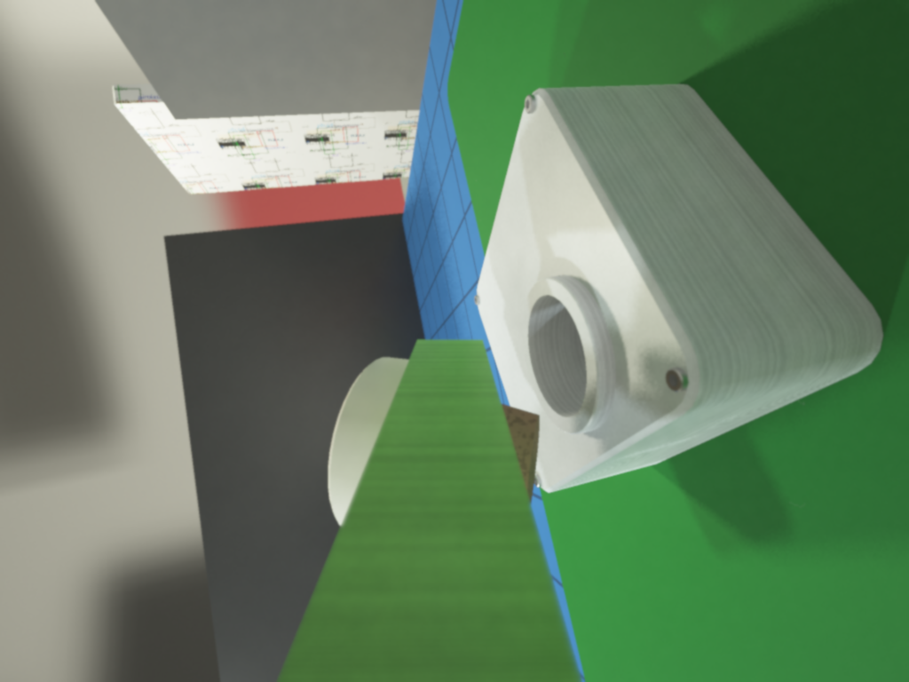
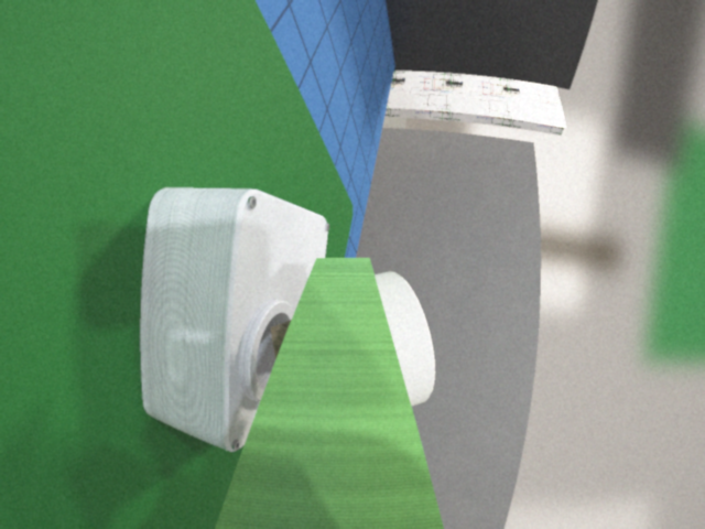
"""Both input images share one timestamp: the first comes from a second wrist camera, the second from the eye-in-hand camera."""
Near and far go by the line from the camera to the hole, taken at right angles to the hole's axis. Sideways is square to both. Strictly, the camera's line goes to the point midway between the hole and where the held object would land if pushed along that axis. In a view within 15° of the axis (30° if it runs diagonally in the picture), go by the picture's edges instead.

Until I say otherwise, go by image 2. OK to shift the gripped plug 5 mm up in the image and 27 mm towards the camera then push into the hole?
No. That move goes the wrong way. Swing the gripped plug's back end 25° down in the image and 20° towards the camera, pivoting on its leading end. Shift the gripped plug 5 mm up in the image and 27 mm away from the camera. Then push it straight in.
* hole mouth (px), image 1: [553, 356]
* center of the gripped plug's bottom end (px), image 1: [533, 468]
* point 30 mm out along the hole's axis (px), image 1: [449, 376]
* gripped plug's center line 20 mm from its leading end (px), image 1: [457, 455]
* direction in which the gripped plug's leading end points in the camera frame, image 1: [0.96, 0.10, -0.25]
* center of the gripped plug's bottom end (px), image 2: [279, 367]
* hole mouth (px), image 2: [276, 352]
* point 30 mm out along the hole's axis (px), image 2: [345, 367]
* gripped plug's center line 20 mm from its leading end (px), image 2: [338, 354]
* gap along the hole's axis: 14 mm
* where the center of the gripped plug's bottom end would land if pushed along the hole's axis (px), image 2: [242, 357]
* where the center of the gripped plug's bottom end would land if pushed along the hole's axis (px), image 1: [584, 455]

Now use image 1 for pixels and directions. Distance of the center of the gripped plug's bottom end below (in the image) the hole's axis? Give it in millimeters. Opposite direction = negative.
27

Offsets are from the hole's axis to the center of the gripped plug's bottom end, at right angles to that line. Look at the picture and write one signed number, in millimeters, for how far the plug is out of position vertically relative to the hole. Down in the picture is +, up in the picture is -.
+27 mm
